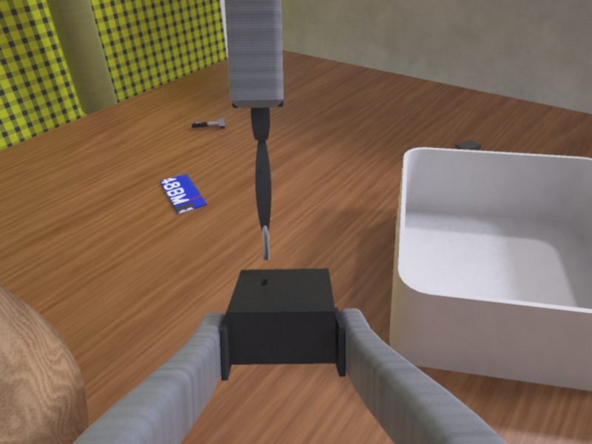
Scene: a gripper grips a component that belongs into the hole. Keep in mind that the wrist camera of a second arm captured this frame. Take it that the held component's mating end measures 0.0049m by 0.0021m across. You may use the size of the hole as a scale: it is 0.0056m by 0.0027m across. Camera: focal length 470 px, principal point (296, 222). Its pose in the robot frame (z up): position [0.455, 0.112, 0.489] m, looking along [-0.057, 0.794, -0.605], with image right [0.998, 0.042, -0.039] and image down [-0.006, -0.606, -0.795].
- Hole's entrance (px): (263, 282)
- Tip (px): (266, 257)
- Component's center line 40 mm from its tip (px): (261, 134)
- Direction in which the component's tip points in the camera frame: [0.02, 0.97, 0.25]
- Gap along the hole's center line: 5.2 mm
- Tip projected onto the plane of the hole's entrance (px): (266, 272)
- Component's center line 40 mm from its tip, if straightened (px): (261, 134)

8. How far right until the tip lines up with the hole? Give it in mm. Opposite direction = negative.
-1.3

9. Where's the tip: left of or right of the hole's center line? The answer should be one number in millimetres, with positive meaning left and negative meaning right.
-1.3

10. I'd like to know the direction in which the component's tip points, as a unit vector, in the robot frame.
[0.00, -0.38, -0.92]

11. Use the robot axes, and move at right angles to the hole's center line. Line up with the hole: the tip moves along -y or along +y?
-y

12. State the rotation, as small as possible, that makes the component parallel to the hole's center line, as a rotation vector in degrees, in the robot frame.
[0, 0, 0]

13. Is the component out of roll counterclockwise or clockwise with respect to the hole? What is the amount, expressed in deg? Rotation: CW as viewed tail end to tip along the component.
Can't tell exactly from this view: probably between 17 degrees clockwise and 14 degrees counterclockwise. I'd look again from closer, or from another side.

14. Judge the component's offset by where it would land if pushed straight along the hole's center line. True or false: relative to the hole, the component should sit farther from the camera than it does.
False

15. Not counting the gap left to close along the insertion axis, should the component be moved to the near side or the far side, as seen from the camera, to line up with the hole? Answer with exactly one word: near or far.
near

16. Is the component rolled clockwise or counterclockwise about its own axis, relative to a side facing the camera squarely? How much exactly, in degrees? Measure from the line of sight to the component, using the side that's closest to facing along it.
Unclear from this view: somewhere between 28 degrees clockwise and 3 degrees counterclockwise. A closer look or another angle would help.

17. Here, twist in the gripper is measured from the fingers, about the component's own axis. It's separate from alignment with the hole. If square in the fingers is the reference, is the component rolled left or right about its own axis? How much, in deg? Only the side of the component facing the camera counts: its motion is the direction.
Unclear from this view: somewhere between 5 degrees left and 27 degrees right. I'd look again from closer, or from another side.
